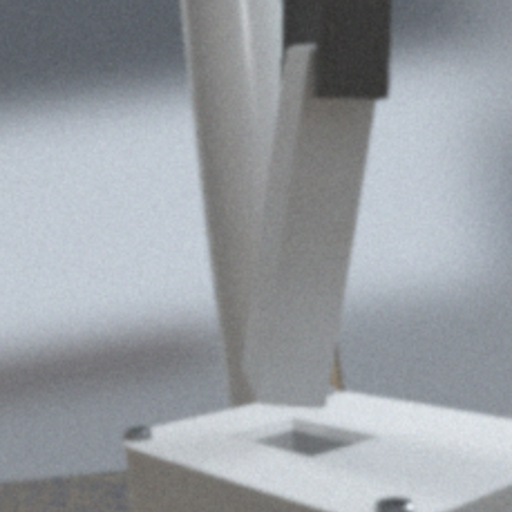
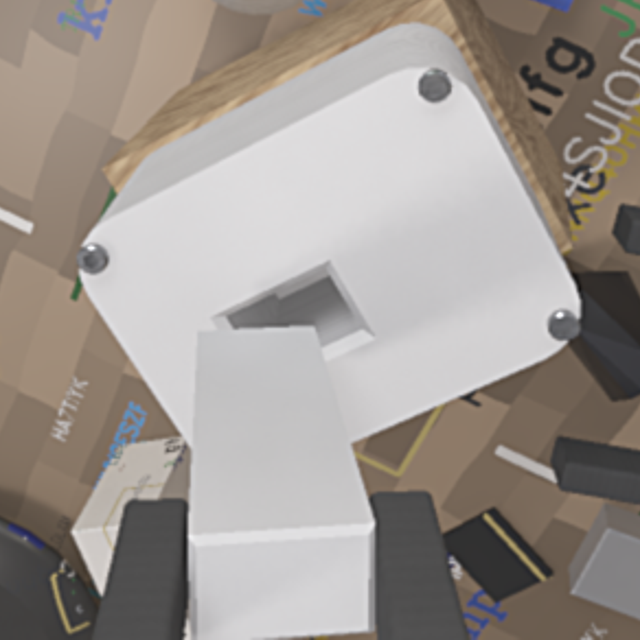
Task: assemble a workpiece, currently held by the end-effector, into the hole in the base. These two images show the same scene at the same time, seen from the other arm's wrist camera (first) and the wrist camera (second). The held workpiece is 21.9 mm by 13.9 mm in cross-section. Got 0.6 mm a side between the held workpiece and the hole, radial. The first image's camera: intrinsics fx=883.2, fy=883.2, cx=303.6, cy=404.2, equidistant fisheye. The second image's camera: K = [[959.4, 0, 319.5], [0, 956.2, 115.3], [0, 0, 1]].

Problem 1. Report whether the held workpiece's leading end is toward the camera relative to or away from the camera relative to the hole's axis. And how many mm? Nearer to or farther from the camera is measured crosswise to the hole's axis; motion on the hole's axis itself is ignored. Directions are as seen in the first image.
5.5 mm away
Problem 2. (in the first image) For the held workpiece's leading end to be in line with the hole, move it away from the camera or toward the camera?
Toward
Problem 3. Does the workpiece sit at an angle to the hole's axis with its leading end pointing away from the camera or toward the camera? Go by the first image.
Away
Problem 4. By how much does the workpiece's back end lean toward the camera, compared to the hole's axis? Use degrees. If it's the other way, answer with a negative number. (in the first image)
8
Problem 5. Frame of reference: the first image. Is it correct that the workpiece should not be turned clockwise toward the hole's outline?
Yes
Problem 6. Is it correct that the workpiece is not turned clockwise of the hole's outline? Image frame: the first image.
No
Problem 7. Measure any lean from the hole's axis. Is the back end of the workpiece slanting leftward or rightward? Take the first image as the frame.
It slants rightward.
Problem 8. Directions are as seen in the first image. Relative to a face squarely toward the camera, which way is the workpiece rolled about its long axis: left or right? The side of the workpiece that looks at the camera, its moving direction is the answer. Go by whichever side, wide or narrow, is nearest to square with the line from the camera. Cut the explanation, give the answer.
Right
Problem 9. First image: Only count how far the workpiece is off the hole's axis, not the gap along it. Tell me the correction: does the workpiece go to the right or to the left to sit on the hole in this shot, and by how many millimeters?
To the right, 3.6 millimeters
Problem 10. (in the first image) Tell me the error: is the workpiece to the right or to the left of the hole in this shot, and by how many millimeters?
To the left, 3.6 millimeters
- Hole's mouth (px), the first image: [301, 435]
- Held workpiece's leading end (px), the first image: [281, 388]
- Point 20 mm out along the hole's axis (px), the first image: [296, 339]
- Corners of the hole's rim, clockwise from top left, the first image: [238, 434], [292, 420], [367, 437], [312, 453]
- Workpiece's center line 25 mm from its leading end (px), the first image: [298, 273]
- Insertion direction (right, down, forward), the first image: [0.05, 0.98, 0.22]
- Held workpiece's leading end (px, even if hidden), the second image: [256, 362]
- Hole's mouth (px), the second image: [292, 327]
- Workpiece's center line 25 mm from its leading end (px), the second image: [263, 419]
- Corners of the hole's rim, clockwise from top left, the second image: [223, 321], [325, 272], [362, 334], [261, 380]
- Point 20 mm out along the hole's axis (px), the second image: [282, 383]
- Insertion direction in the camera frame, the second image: [0.06, -0.29, 0.96]
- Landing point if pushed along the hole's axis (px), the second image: [262, 338]
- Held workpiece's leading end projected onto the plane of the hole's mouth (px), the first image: [283, 430]
